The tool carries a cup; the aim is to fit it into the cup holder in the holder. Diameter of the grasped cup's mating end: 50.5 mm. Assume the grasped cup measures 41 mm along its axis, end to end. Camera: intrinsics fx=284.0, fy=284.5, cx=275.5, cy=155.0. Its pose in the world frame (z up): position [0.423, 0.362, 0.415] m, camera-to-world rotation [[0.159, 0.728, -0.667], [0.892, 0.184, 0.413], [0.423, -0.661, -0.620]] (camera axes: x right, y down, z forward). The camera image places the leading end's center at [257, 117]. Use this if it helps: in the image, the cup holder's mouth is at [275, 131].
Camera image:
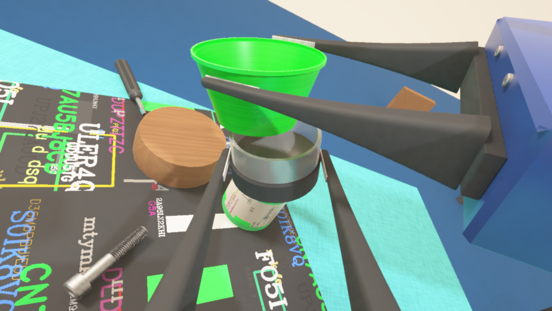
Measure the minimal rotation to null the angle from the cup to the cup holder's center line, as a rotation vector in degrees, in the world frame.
[4, 5, 3]

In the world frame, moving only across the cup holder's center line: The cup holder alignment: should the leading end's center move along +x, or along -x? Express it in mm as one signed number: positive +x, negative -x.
11.4

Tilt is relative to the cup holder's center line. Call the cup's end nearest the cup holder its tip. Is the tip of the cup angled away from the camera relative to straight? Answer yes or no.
no

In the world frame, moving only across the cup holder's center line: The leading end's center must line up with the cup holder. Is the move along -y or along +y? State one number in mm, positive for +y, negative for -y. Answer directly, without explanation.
8.7

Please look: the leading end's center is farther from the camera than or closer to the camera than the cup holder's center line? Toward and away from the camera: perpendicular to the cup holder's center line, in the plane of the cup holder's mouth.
farther

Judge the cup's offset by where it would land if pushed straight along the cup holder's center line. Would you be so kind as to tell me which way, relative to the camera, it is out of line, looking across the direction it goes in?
Away from the camera

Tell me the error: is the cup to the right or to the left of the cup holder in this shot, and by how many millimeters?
To the left, 11.5 millimeters

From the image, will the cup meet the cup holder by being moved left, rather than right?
No

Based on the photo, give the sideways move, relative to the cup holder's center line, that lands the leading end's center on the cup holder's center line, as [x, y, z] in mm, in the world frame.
[11.4, 8.7, 5.5]

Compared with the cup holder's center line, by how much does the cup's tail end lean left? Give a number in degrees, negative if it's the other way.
-3.5

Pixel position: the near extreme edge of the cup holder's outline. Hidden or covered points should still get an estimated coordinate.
[277, 158]

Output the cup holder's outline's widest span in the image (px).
86 px

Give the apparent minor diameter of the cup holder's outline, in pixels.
49 px

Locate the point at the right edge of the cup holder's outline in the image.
[317, 130]

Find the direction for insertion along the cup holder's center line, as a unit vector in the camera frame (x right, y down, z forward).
[-0.01, 0.77, 0.63]

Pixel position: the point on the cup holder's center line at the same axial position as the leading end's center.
[275, 126]

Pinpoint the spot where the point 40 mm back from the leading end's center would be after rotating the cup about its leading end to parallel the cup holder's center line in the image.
[255, 56]

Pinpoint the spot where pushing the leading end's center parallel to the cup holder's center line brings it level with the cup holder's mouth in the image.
[257, 122]
